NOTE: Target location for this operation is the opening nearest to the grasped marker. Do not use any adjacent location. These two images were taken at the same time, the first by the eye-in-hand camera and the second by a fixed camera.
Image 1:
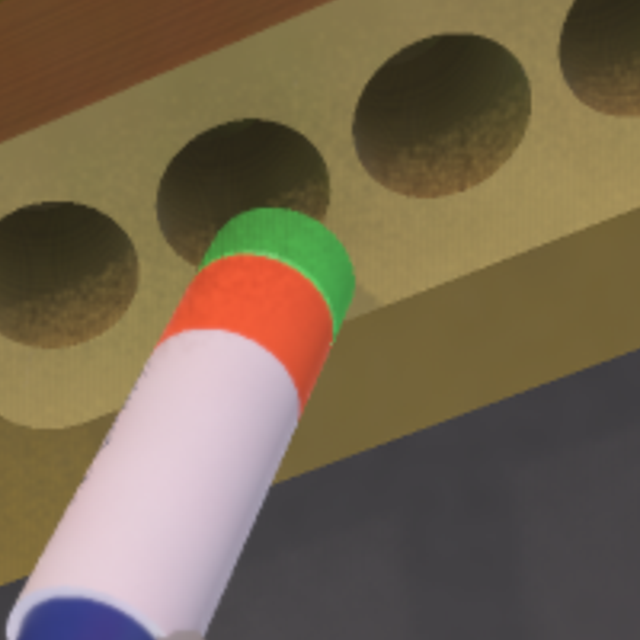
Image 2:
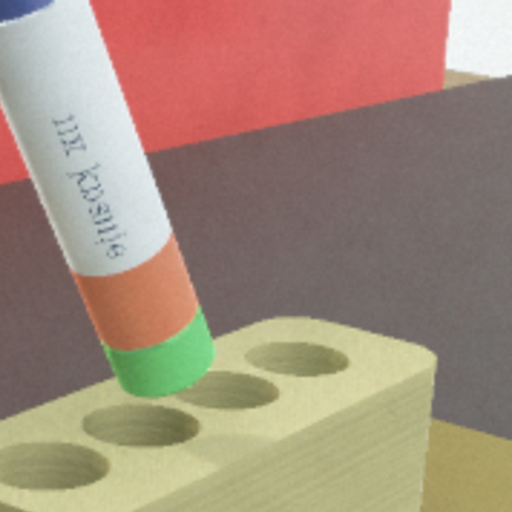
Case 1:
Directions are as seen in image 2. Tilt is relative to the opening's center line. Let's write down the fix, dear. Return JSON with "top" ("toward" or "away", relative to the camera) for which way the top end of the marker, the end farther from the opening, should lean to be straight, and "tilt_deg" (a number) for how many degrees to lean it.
{"top": "away", "tilt_deg": 15}
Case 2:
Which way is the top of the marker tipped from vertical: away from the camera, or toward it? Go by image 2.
toward
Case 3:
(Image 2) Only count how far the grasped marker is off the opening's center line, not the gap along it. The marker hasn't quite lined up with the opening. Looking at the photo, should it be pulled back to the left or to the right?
It should be pulled back to the left.
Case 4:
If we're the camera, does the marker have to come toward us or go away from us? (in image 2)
away from us
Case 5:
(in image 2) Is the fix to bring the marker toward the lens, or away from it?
Away from the lens, 1.2 mm.
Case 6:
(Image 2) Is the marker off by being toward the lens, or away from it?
Toward the lens, 1.2 mm.
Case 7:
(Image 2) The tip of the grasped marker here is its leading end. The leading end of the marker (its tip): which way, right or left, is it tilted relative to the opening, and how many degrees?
Right, 20°
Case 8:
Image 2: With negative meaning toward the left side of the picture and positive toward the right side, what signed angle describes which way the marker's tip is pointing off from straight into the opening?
+20°
